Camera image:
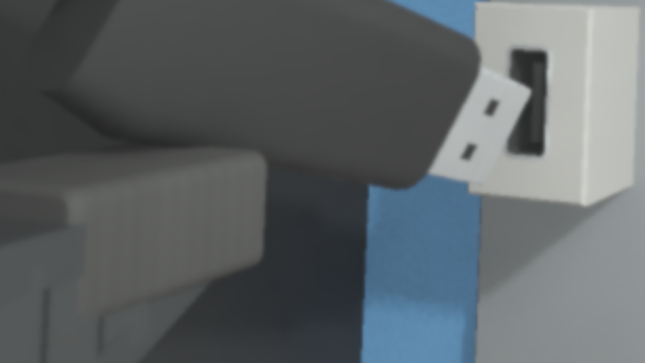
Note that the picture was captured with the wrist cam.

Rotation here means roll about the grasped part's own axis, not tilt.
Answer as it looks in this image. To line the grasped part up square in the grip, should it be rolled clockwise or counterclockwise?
Counterclockwise
